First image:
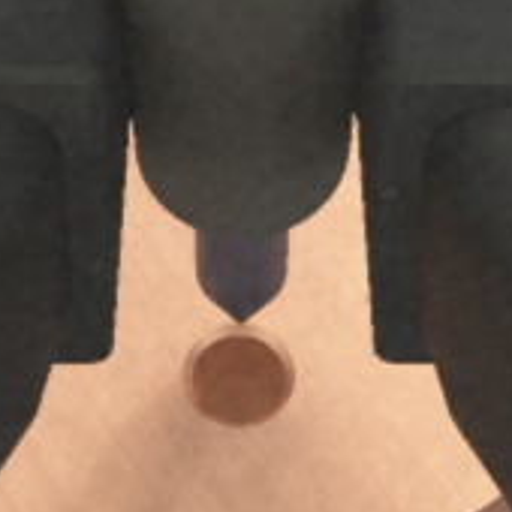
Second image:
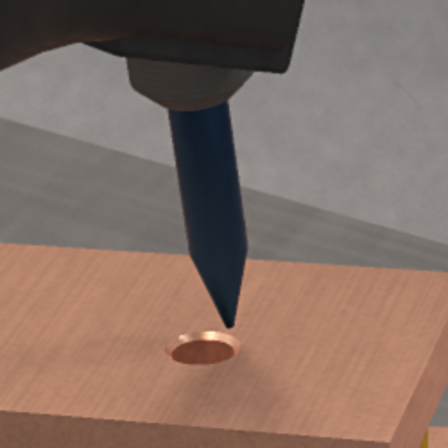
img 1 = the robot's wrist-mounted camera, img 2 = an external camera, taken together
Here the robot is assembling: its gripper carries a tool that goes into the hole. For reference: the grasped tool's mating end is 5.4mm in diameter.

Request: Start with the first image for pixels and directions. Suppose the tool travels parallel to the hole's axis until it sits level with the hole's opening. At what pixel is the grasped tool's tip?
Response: (241, 325)
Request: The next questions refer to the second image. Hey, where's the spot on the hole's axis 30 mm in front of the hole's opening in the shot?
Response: (184, 33)
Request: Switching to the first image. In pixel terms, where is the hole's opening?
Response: (238, 374)
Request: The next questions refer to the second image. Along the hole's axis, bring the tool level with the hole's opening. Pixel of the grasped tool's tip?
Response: (230, 336)
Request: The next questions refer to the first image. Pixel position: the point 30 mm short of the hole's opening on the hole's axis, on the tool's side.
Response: (235, 109)
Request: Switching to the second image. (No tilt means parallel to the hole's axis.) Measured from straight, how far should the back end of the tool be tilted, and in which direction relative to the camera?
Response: 4°, away from the camera
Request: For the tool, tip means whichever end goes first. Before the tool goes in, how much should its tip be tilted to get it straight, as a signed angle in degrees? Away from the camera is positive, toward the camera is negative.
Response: -4°
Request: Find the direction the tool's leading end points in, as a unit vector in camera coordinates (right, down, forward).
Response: [0.15, 0.83, 0.54]
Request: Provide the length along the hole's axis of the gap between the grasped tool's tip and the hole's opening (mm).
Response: 1.1 mm
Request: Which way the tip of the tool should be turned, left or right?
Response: It should be turned to the left.
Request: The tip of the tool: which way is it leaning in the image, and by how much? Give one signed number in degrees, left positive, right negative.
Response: -4°
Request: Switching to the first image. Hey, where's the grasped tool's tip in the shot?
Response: (241, 317)
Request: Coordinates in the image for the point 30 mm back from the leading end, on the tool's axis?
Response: (242, 99)
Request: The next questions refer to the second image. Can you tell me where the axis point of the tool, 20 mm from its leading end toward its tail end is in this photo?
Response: (201, 129)
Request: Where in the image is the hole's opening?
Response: (202, 348)
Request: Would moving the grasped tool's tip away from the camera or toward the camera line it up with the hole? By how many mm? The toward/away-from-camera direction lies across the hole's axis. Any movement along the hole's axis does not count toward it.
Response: toward, 2.0 mm
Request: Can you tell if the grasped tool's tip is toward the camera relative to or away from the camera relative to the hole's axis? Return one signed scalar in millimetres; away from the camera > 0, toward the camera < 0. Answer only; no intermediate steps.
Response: 2.0
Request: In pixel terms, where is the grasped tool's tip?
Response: (229, 326)
